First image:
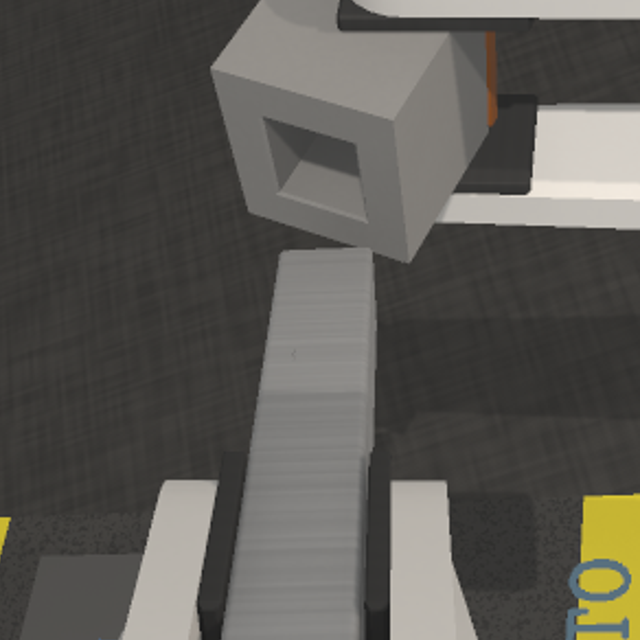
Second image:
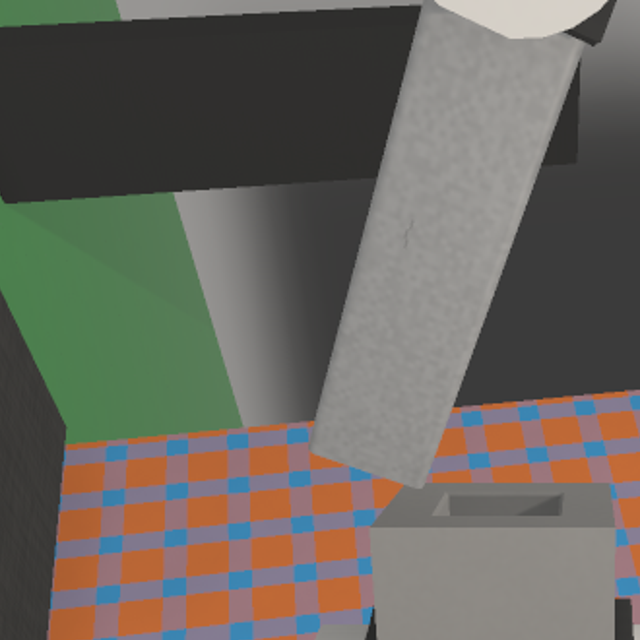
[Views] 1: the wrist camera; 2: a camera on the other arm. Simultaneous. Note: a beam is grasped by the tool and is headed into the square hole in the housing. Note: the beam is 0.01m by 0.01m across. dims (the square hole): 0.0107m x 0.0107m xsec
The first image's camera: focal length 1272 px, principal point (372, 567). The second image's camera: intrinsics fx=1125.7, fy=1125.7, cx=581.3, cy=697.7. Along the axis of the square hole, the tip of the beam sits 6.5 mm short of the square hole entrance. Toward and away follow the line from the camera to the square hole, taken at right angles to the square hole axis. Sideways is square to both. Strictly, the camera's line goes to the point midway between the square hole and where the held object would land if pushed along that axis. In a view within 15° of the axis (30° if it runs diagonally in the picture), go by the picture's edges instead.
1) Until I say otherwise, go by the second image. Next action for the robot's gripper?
Swing the beam's back end 18° left and 30° to the far side, pivoting on its tip. Twist it 3° clockwise, as seen from its back end. Shift the beam 10.8 mm right and 2.3 mm to the far side. Then push it straight in.
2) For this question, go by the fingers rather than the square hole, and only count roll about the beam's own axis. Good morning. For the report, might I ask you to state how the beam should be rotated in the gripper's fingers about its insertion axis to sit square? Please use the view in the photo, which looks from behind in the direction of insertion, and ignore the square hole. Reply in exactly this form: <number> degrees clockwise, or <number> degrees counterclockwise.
3 degrees clockwise
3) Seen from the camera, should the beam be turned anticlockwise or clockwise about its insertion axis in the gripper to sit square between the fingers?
Clockwise
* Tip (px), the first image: (329, 290)
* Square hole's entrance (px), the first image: (314, 170)
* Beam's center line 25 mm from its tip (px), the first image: (317, 420)
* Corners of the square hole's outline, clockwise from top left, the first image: (261, 118), (353, 145), (365, 220), (278, 193)
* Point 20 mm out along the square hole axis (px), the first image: (220, 311)
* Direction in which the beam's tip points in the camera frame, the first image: [0.02, -0.65, 0.76]
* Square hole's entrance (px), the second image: (500, 503)
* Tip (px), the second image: (375, 436)
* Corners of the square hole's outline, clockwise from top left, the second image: (448, 492), (560, 492), (558, 515), (435, 515)
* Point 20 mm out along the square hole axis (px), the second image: (494, 269)
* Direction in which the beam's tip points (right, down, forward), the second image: [-0.37, 0.61, 0.70]
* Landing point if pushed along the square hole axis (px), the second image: (380, 511)
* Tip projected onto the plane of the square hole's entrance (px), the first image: (355, 247)
